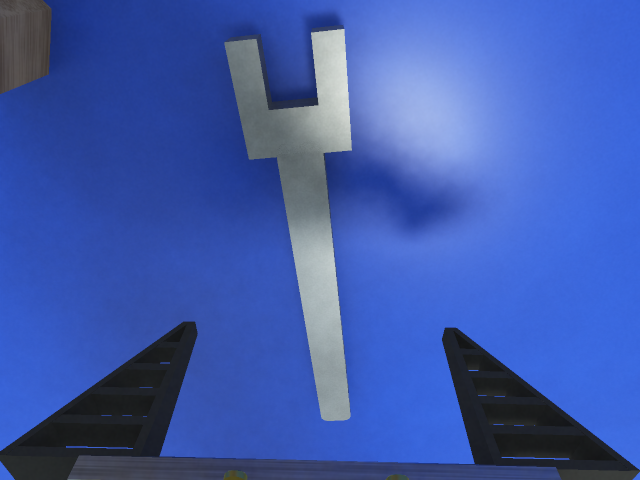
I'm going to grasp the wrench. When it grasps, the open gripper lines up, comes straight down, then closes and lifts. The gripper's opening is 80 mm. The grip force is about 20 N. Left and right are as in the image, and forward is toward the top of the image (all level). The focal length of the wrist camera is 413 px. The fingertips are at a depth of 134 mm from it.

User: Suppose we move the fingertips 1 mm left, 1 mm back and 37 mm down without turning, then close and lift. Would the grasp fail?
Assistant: No

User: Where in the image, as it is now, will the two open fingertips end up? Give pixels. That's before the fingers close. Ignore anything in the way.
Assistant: (217, 262) and (418, 267)

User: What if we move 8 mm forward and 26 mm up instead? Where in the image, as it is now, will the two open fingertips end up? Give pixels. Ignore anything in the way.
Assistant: (164, 380) and (471, 387)

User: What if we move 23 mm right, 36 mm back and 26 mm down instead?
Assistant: (281, 342) and (470, 347)

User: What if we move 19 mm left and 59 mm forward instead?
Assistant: (78, 156) and (405, 163)
